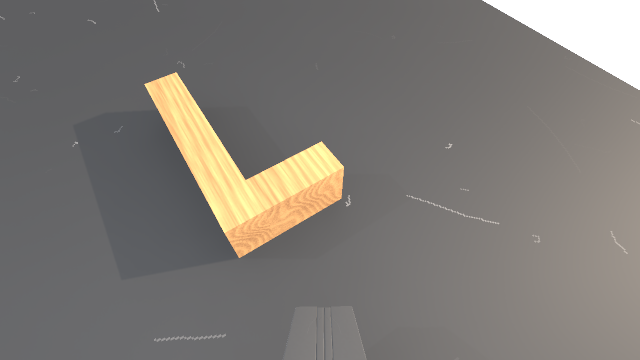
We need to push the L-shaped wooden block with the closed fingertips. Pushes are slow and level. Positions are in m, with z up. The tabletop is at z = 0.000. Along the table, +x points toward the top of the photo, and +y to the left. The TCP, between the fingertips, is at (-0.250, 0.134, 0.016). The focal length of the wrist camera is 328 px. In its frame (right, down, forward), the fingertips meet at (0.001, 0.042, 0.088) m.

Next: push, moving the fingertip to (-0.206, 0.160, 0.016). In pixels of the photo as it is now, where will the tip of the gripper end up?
(247, 199)

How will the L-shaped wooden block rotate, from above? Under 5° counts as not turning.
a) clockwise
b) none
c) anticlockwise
b

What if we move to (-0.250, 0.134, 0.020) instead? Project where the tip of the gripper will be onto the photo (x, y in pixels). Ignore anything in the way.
(324, 335)
